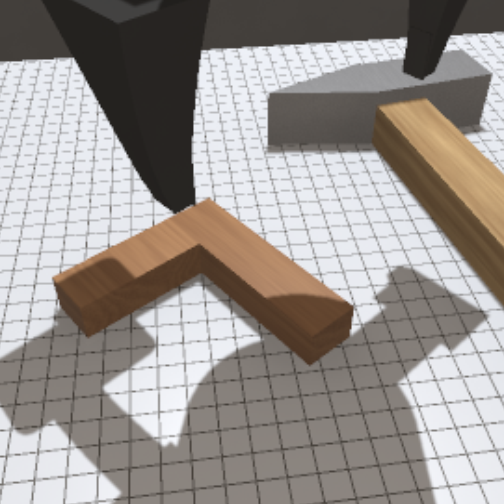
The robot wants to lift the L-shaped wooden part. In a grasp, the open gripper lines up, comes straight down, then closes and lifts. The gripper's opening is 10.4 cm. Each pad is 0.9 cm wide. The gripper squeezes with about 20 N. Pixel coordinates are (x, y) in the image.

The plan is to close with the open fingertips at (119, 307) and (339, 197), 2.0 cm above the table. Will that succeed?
No.
